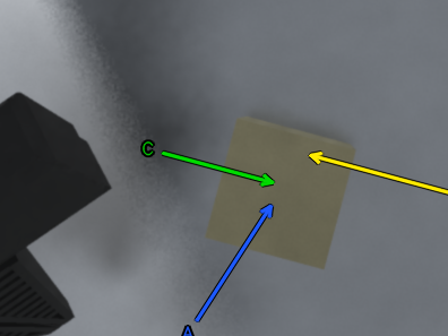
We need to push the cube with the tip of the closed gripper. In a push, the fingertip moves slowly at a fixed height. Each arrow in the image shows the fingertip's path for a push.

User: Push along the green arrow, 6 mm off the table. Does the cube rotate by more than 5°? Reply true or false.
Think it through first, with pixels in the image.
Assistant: The push goes from (163, 153) to (272, 182).
In the image, it goes mostly right.
The center of mass is at (282, 187). Projected to the push's height, it's at (284, 183).
The push's line passes through the center of mass.
Pushing right, through the center of mass, slides it with almost no turn.
Answer: false
